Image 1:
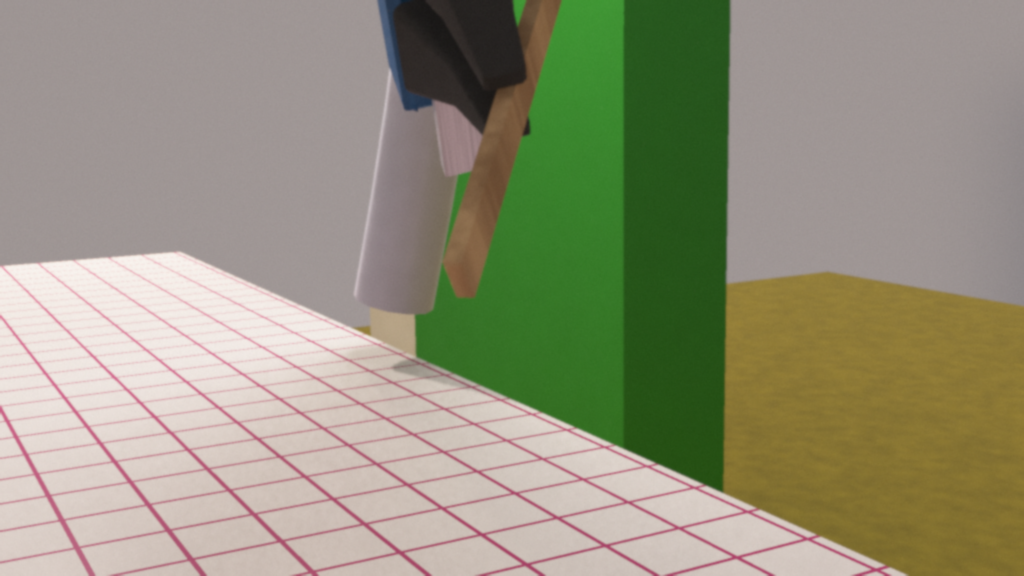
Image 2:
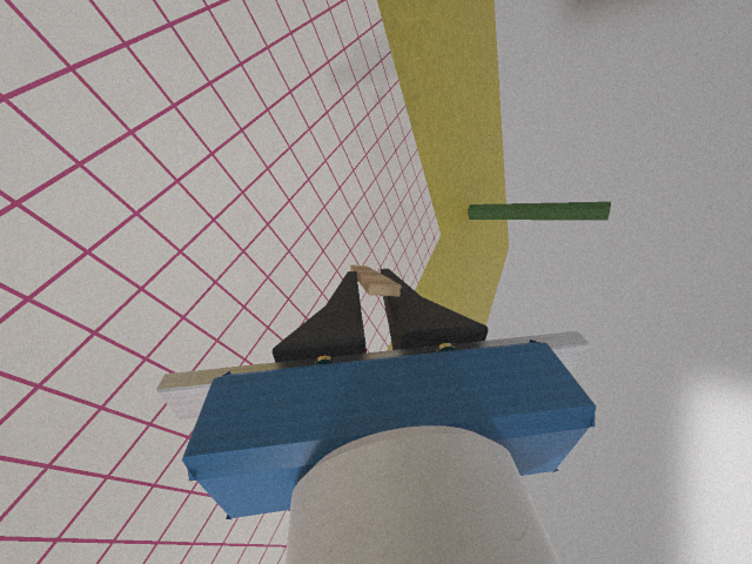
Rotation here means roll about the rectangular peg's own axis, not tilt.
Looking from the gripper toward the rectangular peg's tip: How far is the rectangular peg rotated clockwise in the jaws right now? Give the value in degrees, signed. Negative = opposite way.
8
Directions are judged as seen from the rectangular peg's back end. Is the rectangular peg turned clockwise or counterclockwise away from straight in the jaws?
clockwise
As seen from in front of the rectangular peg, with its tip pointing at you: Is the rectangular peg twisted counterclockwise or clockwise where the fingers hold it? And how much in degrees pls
8° counterclockwise
